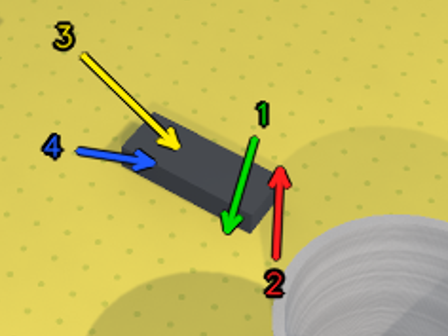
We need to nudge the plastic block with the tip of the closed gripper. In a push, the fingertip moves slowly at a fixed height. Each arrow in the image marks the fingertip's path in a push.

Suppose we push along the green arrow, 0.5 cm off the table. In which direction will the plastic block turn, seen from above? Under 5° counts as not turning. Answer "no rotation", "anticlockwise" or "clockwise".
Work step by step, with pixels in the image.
The push goes from [254, 139] to [227, 230].
In the image, it goes mostly down.
The center of mass is at [200, 171].
The push's line passes right of the center of mass.
Pushing down, right of the center of mass, turns it clockwise.
Answer: clockwise
